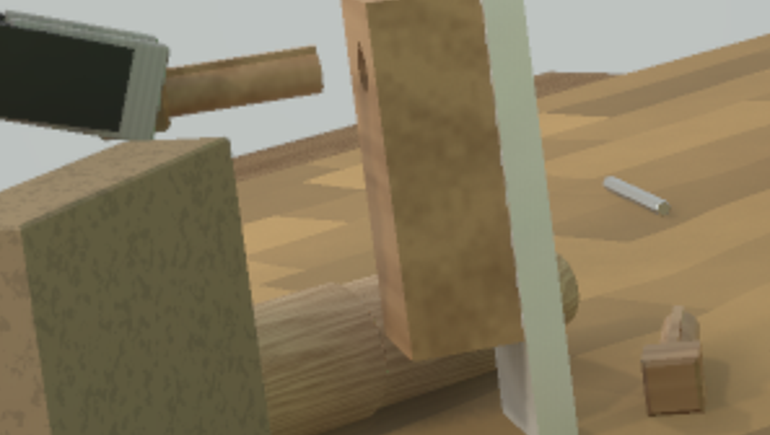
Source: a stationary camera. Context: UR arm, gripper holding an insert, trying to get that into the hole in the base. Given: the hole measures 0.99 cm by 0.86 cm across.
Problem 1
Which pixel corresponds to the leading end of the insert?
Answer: x=318, y=72
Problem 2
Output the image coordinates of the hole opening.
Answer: x=362, y=70
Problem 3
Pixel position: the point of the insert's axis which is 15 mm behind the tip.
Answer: x=242, y=84
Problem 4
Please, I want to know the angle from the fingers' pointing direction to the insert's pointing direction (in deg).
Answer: 19°
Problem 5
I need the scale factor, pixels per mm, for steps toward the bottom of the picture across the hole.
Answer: 5.2
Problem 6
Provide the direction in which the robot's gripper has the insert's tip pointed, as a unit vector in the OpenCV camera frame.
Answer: [0.97, -0.15, 0.19]
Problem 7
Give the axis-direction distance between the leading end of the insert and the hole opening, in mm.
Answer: 8.6 mm
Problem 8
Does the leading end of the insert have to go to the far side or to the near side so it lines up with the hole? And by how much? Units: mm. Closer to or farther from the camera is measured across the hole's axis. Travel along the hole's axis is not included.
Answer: Hard to tell from this view: somewhere between 2.0 mm to the near side and 10.0 mm to the far side. I'd look again from closer, or from another side.
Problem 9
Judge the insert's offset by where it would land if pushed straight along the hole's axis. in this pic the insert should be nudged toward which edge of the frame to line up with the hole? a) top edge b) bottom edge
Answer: b
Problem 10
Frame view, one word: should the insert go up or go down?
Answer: down
